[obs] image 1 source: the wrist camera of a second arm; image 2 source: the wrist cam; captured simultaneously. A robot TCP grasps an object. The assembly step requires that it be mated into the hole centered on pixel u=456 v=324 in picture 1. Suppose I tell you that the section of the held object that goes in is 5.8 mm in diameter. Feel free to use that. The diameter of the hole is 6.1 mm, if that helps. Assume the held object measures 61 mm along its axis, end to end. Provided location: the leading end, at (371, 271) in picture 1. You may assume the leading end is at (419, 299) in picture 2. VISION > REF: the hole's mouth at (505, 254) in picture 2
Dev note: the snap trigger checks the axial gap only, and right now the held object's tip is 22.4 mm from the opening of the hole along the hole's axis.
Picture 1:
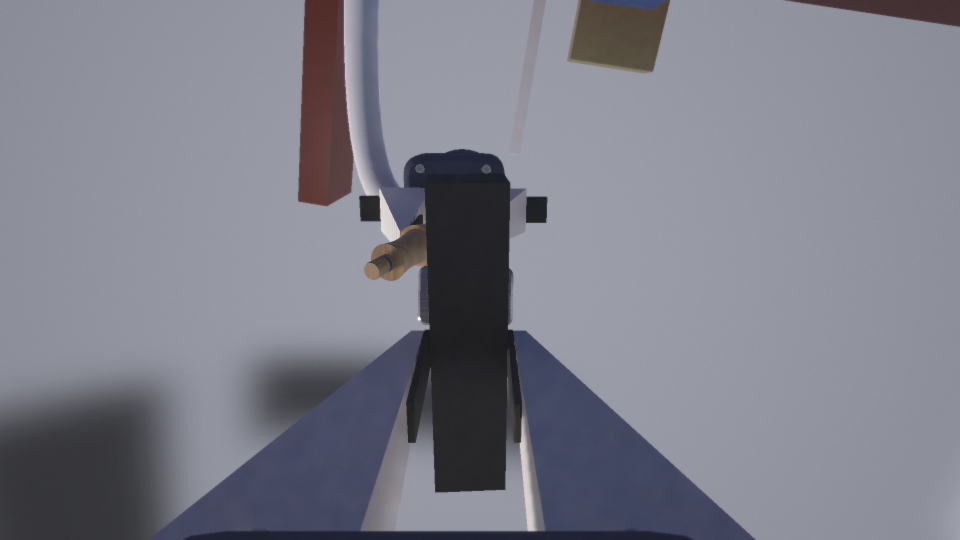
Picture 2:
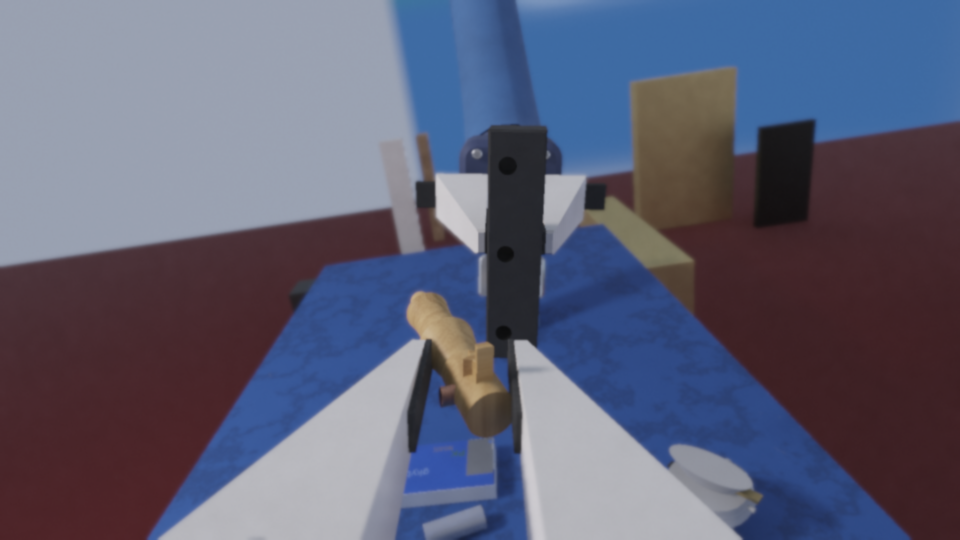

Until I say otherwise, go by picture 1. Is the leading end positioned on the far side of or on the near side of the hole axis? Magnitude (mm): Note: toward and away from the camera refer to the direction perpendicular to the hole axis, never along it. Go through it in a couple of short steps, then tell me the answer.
Leading end at (371, 271), hole at (456, 324)
Gap along the axis ≈ 22.4 mm
Pushed straight in, it lands at (359, 297)
Its miss has a component of 8.7 px to the near side
Scale that way ≈ 3.4 px/mm
Offset = 8.7 / 3.4 = 2.6 mm
=> 2.6 mm to the near side
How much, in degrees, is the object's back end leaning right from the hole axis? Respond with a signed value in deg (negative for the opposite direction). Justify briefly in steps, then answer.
Leading end at (371, 271)
30 mm back along its center line: (418, 245)
If it were straight, that would be at (383, 245)
The difference has a component of 34.9 px right
At about 2.8 px/mm, that's 34.9 / 2.8 = 12.5 mm
Its back end leans asin(12.5 / 30) = 25° that way, so its leading end points left
=> 25
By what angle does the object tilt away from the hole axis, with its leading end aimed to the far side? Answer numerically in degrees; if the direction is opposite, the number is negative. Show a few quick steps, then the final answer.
Leading end at (371, 271)
30 mm back along its center line: (418, 245)
If it were straight, that would be at (383, 245)
The difference has a component of 9.4 px to the near side
At about 2.65 px/mm, that's 9.4 / 2.65 = 3.5 mm
Its back end leans asin(3.5 / 30) = 7° that way, so its leading end points to the far side
=> 7
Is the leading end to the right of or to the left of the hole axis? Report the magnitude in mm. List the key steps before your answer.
Leading end at (371, 271), hole at (456, 324)
Gap along the axis ≈ 22.4 mm
Pushed straight in, it lands at (359, 297)
Its miss has a component of 100.4 px left
Scale that way ≈ 3.71 px/mm
Offset = 100.4 / 3.71 = 27.1 mm
=> 27.1 mm left
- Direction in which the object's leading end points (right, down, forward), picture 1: [-0.38, 0.30, -0.87]
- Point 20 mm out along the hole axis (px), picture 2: (502, 274)
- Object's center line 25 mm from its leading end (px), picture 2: (442, 336)
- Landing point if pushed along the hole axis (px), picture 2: (432, 274)
